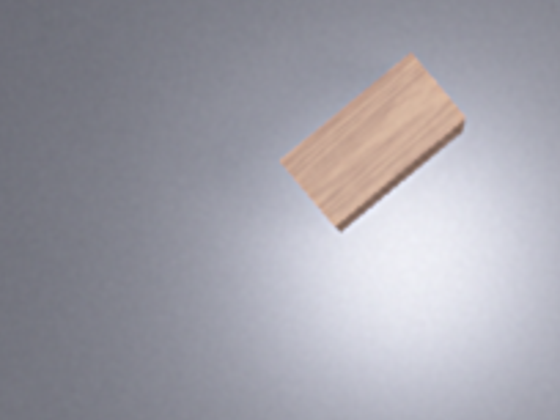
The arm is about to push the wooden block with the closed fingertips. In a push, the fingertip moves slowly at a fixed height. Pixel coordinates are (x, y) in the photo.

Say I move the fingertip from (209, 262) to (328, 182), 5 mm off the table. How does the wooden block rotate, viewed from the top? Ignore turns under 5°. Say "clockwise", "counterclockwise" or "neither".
neither
